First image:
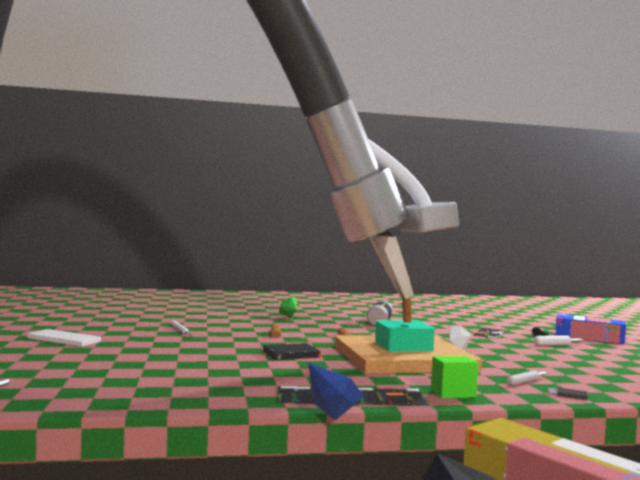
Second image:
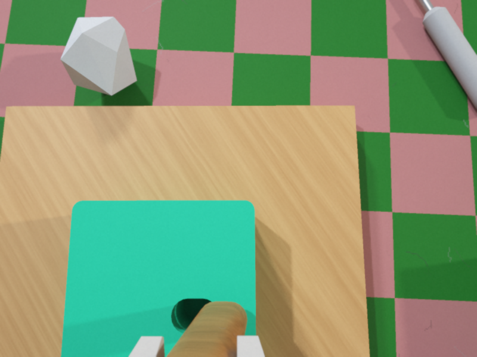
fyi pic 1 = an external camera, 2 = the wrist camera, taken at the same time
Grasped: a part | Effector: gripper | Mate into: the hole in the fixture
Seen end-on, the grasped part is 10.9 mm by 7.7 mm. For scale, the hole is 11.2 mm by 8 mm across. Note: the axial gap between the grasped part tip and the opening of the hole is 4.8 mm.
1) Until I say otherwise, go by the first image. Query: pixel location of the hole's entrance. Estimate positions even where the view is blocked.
[404, 325]
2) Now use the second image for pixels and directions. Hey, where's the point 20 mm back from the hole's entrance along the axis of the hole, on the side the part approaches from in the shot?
[182, 334]
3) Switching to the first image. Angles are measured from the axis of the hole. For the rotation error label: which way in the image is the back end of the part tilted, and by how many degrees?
Left, 5°
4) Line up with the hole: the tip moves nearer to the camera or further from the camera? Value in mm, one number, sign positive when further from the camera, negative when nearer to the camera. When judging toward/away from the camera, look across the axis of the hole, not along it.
6.3
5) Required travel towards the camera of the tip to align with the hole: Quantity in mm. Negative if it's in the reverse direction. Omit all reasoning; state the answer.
-6.3
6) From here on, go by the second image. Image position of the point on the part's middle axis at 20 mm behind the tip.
[209, 348]
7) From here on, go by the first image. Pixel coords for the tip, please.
[407, 322]
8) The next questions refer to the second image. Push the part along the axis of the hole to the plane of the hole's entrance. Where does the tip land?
[223, 315]
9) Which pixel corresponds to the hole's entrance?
[194, 316]
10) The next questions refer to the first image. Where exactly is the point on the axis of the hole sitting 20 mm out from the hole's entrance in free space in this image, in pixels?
[405, 305]
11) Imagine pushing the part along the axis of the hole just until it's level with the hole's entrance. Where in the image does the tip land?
[407, 327]
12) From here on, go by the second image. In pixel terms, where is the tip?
[222, 319]
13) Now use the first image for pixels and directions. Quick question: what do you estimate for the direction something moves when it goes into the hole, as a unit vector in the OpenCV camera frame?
[-0.04, 1.00, 0.05]
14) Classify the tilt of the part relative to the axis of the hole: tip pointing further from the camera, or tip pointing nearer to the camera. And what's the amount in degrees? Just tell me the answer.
nearer, 2°
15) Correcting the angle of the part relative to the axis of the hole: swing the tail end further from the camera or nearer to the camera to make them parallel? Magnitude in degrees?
nearer, 2°
